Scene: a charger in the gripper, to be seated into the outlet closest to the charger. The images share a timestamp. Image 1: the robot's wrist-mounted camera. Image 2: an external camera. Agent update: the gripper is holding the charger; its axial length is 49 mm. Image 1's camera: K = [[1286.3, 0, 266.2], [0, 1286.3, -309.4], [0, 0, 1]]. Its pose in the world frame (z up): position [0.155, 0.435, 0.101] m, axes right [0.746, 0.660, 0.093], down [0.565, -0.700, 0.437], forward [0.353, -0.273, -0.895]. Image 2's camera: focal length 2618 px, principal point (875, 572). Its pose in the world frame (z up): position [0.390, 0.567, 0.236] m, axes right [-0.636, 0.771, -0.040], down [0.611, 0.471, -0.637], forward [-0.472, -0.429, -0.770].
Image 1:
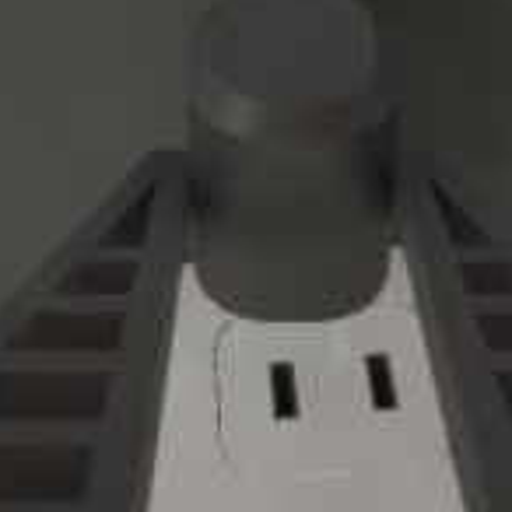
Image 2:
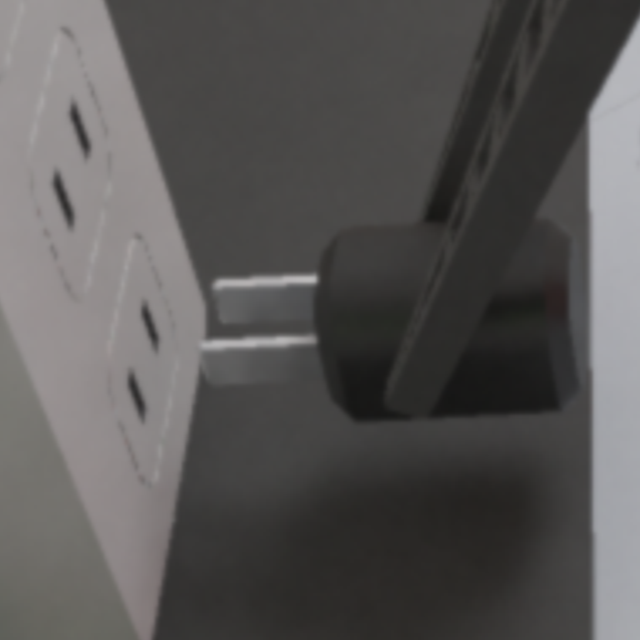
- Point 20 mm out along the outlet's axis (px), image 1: (335, 277)
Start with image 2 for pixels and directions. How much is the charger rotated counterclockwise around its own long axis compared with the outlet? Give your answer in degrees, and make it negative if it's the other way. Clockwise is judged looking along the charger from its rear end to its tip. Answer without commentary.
-5.3
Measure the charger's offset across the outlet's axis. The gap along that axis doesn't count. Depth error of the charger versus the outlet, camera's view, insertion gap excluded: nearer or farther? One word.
farther
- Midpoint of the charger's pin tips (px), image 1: (289, 342)
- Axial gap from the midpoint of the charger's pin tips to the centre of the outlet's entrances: 8 mm
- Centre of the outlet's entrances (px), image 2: (143, 361)
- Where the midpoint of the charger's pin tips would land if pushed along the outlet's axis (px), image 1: (289, 382)
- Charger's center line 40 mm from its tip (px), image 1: (292, 103)
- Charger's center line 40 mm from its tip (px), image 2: (509, 317)
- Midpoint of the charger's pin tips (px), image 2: (210, 332)
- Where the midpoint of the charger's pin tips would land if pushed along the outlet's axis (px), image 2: (151, 336)
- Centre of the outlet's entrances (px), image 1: (332, 385)
